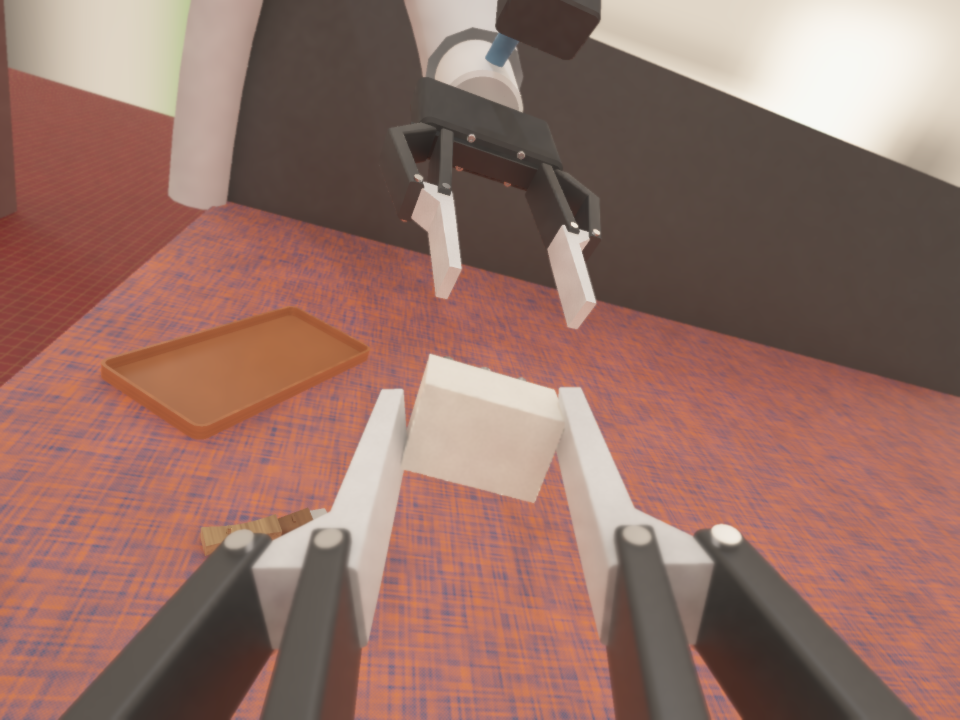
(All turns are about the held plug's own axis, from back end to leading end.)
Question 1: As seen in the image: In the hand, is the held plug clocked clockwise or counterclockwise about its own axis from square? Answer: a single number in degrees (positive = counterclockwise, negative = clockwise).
-18
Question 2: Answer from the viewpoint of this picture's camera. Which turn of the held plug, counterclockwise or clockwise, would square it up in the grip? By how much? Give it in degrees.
18 degrees counterclockwise
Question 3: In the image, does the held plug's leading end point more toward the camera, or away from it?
away
